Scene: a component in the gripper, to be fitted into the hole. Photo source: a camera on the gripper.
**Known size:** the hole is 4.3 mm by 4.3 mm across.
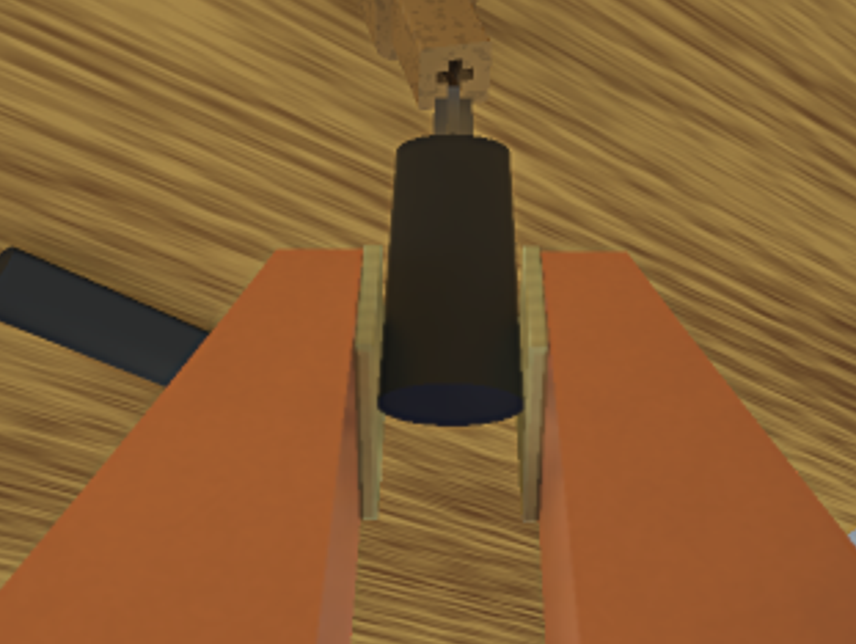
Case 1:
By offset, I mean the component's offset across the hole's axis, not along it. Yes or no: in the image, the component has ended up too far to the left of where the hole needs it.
Yes
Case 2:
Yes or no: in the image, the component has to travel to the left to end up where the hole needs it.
No
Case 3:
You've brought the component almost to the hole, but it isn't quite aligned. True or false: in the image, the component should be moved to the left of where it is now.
False
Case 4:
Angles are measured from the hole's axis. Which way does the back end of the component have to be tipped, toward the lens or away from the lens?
Away from the lens
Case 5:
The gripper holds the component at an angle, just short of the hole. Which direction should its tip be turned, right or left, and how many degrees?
Left, 10.1 degrees
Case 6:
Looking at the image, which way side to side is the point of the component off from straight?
Right
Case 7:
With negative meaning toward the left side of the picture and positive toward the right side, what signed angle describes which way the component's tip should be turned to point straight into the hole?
-10.1°
